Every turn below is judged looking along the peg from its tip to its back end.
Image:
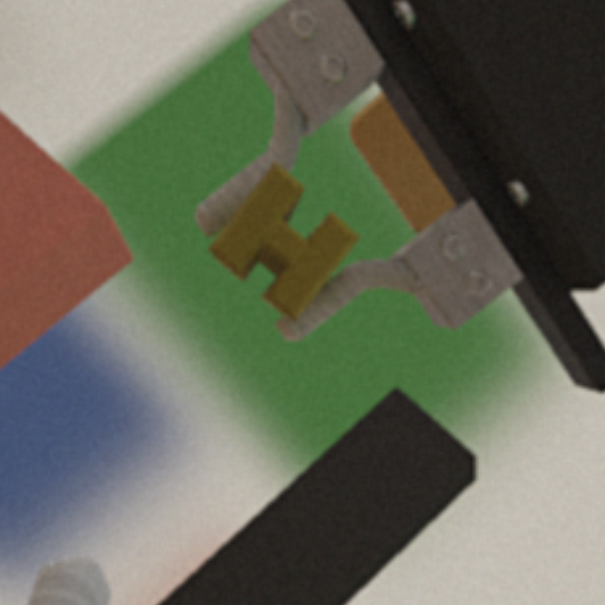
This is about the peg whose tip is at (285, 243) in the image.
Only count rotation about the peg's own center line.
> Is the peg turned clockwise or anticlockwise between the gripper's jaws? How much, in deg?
Anticlockwise, 14°
